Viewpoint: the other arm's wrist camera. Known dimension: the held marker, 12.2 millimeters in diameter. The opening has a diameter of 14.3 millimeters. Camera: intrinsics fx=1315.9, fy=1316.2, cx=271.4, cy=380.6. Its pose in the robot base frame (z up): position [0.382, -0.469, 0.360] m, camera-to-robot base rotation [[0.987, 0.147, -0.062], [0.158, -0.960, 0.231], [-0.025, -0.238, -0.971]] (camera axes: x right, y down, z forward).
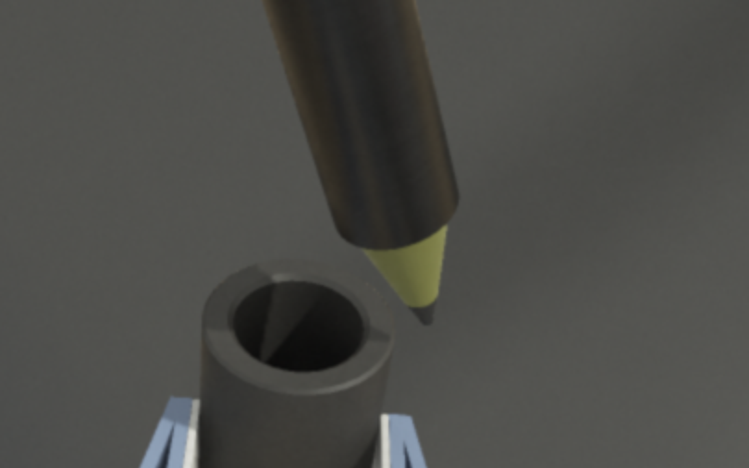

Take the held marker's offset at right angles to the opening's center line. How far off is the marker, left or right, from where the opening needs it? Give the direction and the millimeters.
13 mm right
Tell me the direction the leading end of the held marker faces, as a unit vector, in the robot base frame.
[0.32, -0.42, -0.85]
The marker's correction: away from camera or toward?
Away from the camera.
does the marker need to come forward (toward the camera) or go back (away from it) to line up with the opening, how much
back, 2 mm
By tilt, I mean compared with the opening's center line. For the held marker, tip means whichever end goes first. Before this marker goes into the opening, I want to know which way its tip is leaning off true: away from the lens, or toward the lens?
Away from the lens
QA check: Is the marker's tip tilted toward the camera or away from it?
The tip is tilted 3° away from the camera.
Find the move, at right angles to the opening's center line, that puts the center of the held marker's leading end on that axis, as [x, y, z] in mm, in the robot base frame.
[-13.5, 1.7, -1.0]
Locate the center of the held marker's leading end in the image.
(427, 321)
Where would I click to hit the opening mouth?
(298, 320)
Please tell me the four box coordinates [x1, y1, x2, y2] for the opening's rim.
[233, 276, 364, 368]
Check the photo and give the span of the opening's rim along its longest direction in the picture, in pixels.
131
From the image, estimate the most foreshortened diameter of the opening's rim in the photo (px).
91
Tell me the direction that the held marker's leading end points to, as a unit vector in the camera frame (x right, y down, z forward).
[0.27, 0.65, 0.71]
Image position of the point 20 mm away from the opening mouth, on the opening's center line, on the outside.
(313, 172)
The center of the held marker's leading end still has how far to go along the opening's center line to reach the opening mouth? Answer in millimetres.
5 mm
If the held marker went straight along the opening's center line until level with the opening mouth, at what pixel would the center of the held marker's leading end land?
(421, 352)
